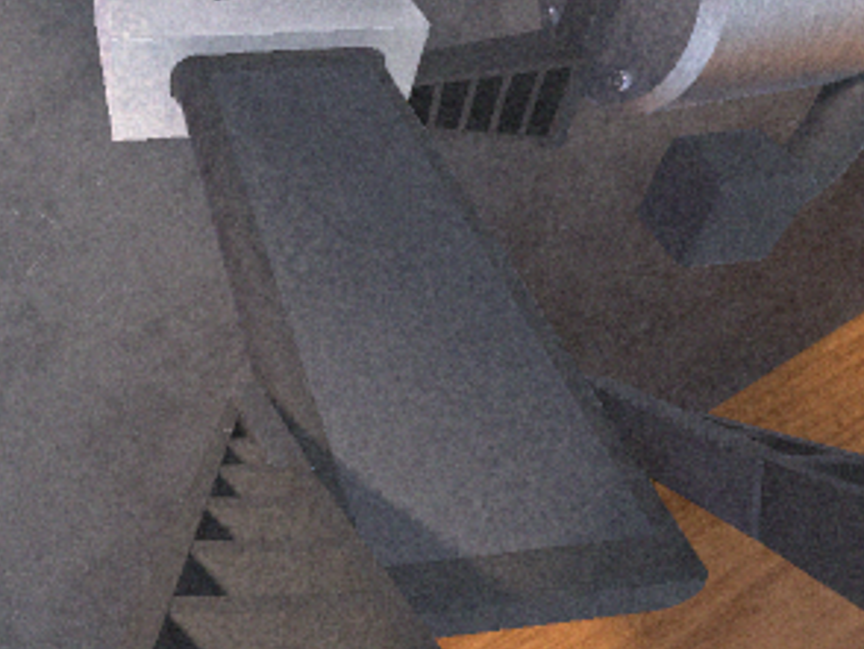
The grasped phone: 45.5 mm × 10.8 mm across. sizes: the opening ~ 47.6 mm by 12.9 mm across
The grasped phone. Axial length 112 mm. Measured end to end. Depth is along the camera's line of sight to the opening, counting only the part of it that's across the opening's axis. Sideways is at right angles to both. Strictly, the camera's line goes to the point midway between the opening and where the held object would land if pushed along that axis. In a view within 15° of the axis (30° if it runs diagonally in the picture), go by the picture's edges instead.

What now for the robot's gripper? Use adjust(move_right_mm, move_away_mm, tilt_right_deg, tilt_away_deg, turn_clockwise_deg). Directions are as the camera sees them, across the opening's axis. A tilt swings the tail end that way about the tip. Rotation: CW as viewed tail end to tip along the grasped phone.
adjust(-0.2, -0.1, 0, 0, 0)
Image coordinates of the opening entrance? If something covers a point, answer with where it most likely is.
[278, 77]
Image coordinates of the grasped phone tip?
[279, 77]
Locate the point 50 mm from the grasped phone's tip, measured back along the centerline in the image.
[351, 237]
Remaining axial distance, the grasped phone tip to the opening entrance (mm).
0 mm
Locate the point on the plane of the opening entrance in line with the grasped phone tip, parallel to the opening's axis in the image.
[279, 77]
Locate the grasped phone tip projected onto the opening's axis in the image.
[278, 77]
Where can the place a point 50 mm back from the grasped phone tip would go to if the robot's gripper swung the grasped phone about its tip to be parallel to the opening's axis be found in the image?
[351, 236]
